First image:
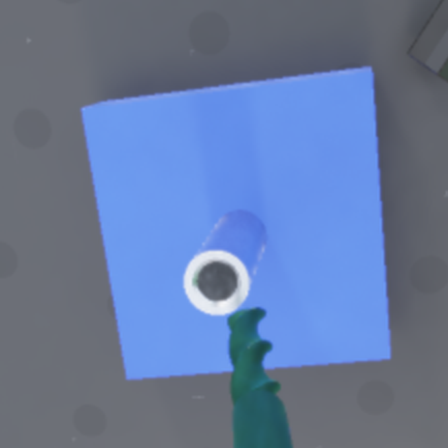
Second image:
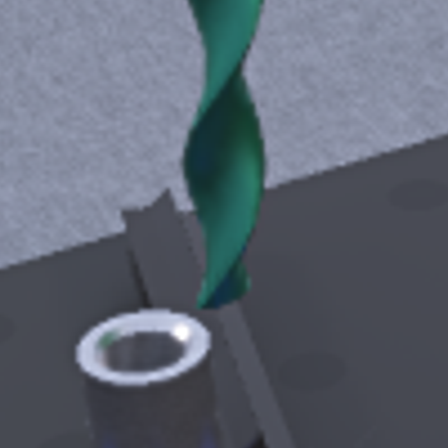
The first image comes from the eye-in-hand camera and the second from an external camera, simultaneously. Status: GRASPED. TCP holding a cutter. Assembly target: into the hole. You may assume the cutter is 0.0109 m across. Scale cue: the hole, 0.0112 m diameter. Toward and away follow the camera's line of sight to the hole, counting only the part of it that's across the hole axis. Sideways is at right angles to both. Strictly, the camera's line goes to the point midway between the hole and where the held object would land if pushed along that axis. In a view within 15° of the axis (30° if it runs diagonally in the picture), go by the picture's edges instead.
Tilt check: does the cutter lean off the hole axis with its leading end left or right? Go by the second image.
Left
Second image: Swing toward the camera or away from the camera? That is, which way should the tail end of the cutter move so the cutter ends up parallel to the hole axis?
Toward
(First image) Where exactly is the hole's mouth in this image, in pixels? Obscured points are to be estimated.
[216, 283]
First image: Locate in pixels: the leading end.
[246, 317]
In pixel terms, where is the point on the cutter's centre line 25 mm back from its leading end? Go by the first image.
[250, 347]
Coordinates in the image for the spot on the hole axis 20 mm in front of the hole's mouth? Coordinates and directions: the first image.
[206, 303]
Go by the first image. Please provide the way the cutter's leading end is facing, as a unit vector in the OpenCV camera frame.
[0.00, -0.38, 0.92]
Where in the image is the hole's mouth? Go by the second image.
[143, 346]
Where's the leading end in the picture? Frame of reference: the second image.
[223, 294]
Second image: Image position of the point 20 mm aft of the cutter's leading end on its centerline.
[223, 157]
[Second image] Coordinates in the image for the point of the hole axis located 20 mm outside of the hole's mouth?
[125, 219]
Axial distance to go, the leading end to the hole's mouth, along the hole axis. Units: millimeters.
7 mm
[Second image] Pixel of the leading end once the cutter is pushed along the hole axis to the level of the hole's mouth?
[228, 335]
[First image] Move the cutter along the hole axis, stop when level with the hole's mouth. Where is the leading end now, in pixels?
[249, 310]
